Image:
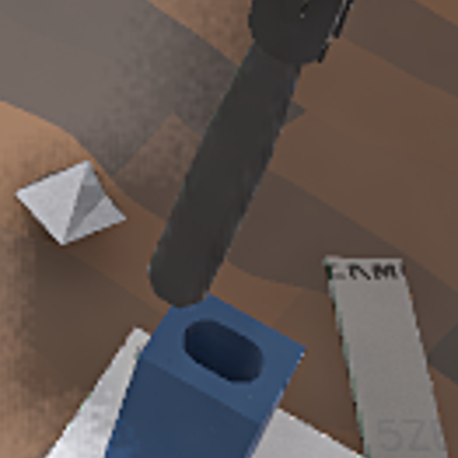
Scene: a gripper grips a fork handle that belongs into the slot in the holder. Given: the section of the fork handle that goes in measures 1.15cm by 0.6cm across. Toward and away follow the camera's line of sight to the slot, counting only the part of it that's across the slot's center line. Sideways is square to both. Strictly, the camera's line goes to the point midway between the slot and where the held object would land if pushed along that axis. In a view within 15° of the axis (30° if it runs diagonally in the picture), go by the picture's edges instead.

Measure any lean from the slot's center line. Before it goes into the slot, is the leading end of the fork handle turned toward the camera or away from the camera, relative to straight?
toward
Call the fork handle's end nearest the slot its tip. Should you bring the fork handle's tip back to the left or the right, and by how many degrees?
The right, 4°
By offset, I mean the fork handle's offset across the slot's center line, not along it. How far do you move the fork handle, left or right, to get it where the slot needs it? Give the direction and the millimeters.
12.3 mm right
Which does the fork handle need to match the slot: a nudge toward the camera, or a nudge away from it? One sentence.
It needs a nudge toward the camera.
